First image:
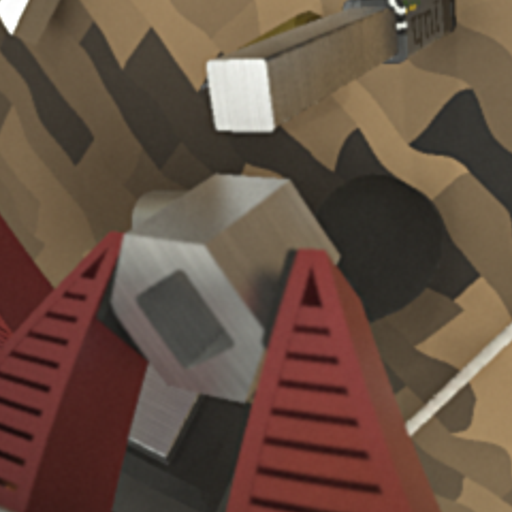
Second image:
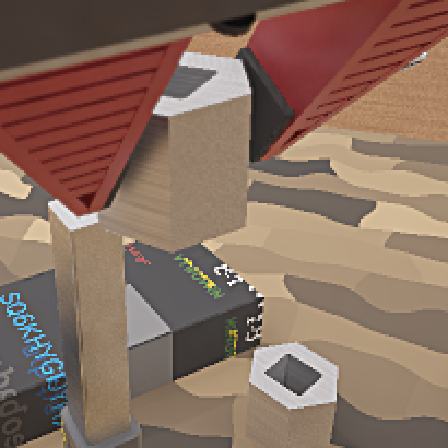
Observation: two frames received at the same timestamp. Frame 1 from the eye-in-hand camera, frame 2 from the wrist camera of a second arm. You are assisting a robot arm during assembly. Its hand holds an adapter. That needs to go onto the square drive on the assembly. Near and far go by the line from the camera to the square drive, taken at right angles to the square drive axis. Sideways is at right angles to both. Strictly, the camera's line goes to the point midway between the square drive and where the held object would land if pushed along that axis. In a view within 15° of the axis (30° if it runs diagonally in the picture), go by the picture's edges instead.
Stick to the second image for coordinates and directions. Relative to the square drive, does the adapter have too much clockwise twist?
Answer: No.
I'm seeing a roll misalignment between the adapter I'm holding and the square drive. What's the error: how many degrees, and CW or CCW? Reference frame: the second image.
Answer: 29° CCW
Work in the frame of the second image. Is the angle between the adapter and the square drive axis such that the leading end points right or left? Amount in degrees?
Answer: right, 1°
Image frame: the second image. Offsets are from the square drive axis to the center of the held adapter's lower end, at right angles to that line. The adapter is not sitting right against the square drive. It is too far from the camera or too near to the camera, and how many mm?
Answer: Too near to the camera, by 17.3 mm.
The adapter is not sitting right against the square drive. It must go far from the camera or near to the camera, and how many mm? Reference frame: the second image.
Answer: Far from the camera, by 17.3 mm.
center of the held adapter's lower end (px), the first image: [264, 247]
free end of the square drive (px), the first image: [239, 95]
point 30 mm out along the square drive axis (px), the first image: [136, 148]
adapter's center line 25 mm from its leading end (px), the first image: [184, 320]
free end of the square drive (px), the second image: [84, 208]
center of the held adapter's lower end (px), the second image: [169, 205]
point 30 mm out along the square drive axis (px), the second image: [75, 80]
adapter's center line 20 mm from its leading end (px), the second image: [167, 107]
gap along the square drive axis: 11.1 mm
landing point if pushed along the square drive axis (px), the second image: [170, 254]
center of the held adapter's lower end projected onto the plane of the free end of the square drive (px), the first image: [292, 221]
